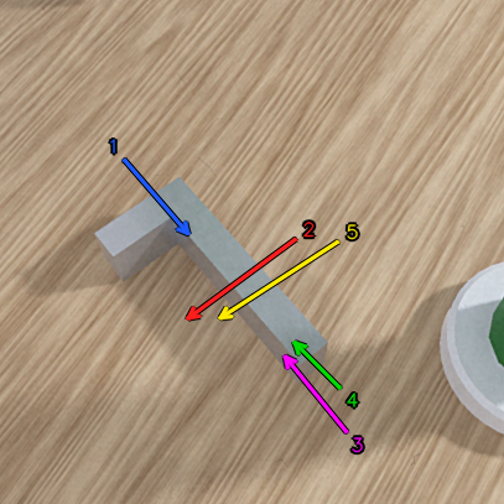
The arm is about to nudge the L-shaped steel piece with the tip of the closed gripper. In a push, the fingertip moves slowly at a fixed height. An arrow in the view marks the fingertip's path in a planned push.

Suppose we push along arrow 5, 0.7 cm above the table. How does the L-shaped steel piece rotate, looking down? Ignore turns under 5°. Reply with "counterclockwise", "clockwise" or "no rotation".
clockwise

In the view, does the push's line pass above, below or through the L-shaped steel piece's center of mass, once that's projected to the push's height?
Below it

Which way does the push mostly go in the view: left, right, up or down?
left

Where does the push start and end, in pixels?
From (337, 241) to (220, 317)
